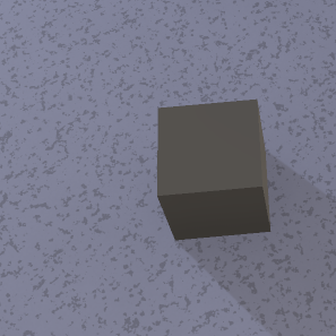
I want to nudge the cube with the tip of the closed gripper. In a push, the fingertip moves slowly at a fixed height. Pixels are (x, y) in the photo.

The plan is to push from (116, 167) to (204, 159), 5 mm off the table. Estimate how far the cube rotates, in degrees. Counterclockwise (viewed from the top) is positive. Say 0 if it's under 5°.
-36

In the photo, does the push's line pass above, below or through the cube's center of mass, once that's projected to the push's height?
Above it

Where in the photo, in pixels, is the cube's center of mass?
(215, 171)

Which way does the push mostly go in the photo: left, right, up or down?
right
